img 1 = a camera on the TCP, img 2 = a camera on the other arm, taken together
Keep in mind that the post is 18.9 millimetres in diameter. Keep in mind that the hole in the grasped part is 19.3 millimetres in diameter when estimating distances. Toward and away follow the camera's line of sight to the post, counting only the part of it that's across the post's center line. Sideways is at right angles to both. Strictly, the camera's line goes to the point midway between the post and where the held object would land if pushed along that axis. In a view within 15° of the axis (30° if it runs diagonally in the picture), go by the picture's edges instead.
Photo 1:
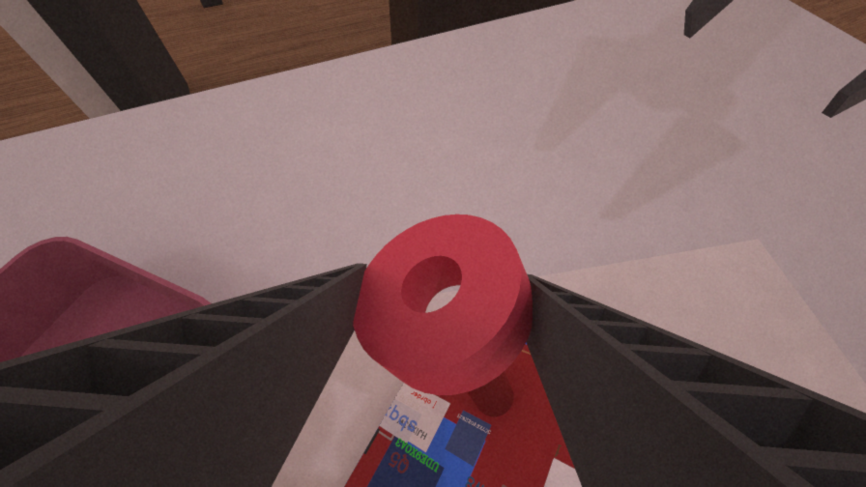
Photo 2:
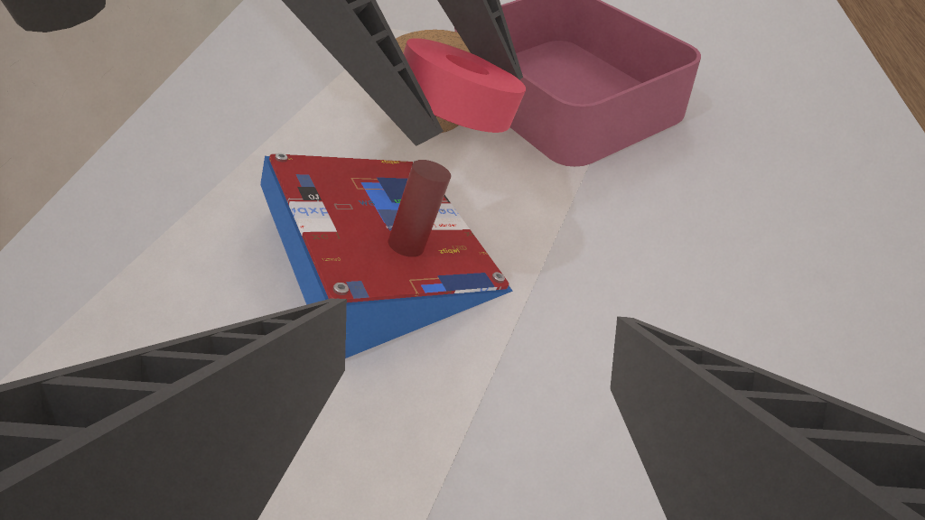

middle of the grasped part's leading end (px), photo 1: (452, 311)
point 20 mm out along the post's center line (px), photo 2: (445, 132)
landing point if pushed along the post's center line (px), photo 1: (476, 355)
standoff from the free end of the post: 34.1 mm
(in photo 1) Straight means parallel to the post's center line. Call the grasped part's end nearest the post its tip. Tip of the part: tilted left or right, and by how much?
Right by 5.3°
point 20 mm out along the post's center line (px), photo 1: (458, 332)
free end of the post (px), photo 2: (431, 170)
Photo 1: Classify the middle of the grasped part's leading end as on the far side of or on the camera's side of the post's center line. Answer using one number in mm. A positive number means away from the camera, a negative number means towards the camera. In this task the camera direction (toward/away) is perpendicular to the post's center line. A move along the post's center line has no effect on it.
-0.8
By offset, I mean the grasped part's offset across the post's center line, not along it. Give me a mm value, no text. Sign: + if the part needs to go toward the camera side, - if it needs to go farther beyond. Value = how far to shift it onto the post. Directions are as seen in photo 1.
-0.8
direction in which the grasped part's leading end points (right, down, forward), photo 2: [-0.36, 0.80, 0.48]
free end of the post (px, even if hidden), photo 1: (471, 356)
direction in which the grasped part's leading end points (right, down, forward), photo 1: [0.40, 0.61, 0.69]
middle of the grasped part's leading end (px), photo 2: (452, 103)
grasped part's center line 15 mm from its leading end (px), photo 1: (434, 287)
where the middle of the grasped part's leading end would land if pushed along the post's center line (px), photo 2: (429, 171)
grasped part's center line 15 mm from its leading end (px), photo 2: (465, 70)
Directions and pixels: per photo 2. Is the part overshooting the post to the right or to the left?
left
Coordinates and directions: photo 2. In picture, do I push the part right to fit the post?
Yes
